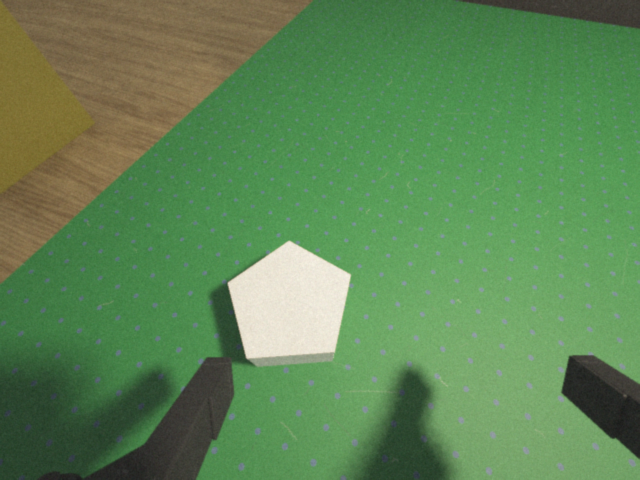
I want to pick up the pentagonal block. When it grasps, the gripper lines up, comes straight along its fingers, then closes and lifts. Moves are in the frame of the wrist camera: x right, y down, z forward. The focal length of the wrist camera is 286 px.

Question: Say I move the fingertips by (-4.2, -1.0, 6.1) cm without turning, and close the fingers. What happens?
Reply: It's held firmly, and lifts cleanly.
